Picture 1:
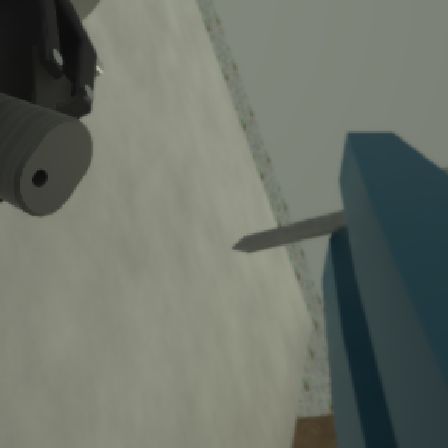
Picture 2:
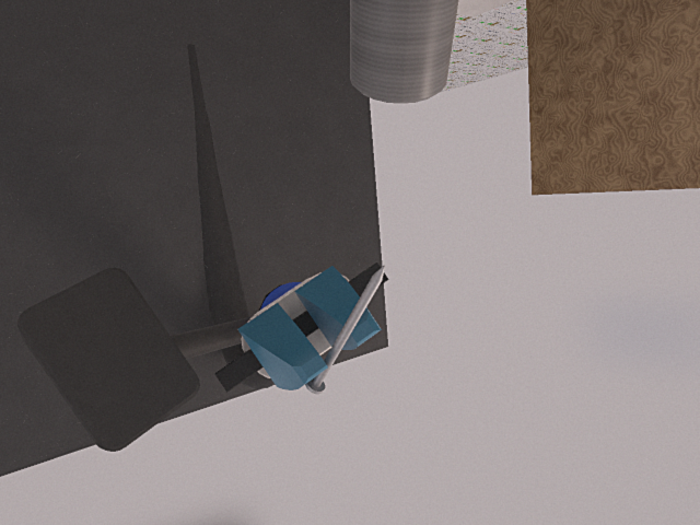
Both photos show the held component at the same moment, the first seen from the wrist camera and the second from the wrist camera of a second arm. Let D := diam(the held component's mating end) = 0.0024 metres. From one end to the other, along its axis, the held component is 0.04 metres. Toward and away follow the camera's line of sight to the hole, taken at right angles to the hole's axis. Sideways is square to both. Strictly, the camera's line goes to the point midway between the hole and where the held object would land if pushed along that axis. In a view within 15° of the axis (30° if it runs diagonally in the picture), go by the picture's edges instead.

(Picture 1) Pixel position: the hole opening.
(40, 178)
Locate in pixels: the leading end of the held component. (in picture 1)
(232, 248)
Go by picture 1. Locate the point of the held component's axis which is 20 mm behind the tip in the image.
(326, 224)
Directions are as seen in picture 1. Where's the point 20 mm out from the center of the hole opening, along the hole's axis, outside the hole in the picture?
(107, 210)
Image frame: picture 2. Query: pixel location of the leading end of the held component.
(384, 265)
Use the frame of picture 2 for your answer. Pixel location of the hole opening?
(384, 65)
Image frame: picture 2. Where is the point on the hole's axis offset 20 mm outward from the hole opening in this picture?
(379, 166)
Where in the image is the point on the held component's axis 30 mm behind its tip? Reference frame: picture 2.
(329, 359)
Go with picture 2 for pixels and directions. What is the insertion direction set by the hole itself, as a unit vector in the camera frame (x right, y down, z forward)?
[0.00, -0.70, -0.71]
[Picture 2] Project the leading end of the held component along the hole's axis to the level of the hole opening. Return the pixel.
(398, 73)
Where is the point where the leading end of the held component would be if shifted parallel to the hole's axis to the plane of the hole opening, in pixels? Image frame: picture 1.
(56, 170)
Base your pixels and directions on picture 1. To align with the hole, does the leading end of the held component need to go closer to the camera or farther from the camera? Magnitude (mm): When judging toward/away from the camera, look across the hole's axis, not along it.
closer, 2.9 mm
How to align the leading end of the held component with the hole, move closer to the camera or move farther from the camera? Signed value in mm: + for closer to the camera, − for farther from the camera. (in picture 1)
2.9
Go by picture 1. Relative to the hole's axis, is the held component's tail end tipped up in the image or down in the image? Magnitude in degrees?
up, 21°
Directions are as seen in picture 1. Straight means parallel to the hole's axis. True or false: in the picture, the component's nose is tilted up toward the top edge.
False
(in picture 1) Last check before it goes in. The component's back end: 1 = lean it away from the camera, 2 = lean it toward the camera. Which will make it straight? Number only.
1
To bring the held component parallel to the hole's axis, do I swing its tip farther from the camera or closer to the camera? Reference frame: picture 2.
closer
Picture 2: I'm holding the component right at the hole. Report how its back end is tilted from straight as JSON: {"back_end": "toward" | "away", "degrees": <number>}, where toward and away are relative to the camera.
{"back_end": "toward", "degrees": 19}
